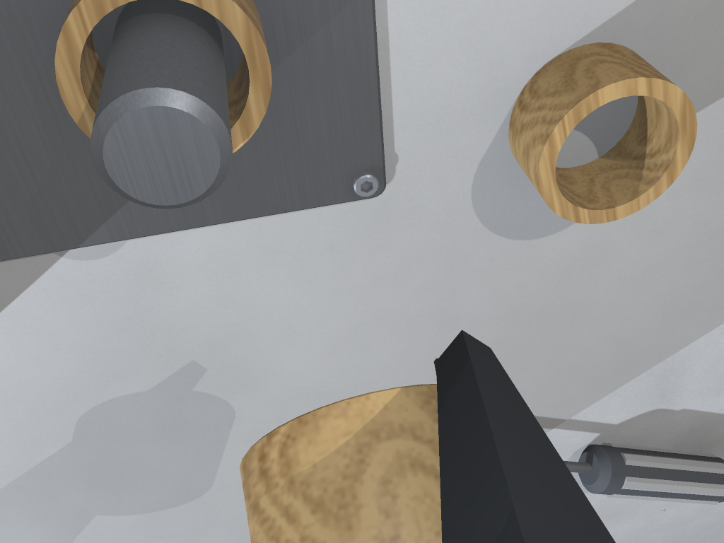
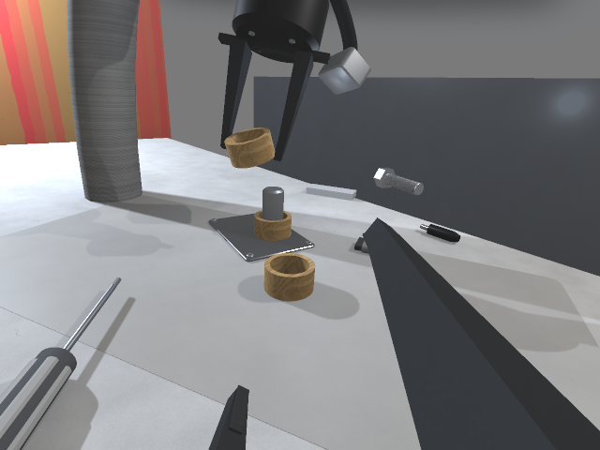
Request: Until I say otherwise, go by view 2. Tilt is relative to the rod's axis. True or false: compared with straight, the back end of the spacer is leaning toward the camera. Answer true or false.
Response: true
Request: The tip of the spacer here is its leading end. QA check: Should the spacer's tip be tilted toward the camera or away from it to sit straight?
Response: The tip should be tilted 10° toward the camera.
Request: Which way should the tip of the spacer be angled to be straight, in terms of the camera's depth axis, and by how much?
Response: Toward the camera, 10°
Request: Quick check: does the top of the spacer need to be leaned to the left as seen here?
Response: No.
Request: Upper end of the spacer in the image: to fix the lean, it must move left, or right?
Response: right
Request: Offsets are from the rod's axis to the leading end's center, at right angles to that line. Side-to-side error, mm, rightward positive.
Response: -18.8 mm
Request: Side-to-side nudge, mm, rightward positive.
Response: 18.8 mm
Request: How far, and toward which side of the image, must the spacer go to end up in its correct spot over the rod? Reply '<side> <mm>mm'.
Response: right 18.8mm
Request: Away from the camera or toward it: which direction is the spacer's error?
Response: Toward the camera.
